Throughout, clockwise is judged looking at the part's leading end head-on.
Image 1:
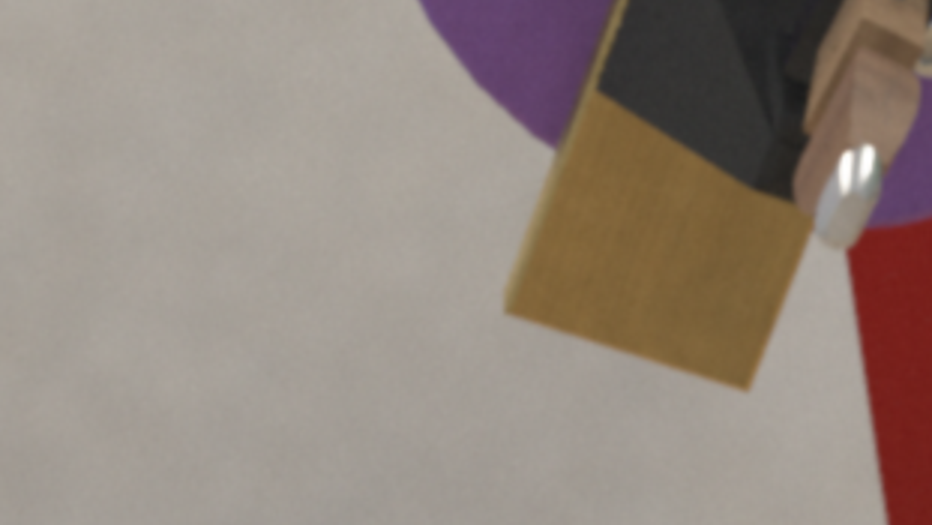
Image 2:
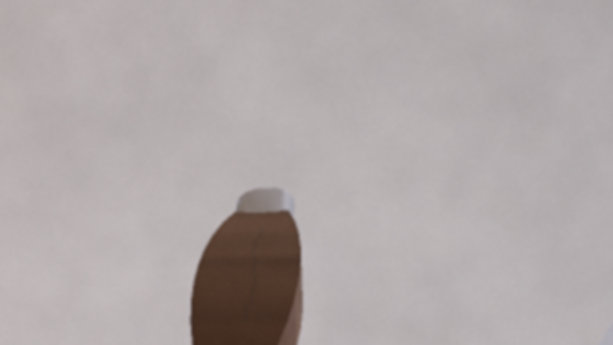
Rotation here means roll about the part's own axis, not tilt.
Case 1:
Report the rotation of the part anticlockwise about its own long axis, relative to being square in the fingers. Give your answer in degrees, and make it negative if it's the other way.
-6.3
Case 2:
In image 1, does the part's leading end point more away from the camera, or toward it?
Toward
